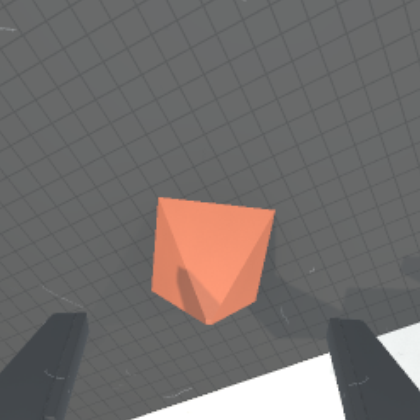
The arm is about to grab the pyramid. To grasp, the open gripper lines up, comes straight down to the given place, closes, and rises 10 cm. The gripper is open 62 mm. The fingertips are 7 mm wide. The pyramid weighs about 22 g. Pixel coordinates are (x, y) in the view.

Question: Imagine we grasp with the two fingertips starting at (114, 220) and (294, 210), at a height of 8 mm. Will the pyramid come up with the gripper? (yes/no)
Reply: no
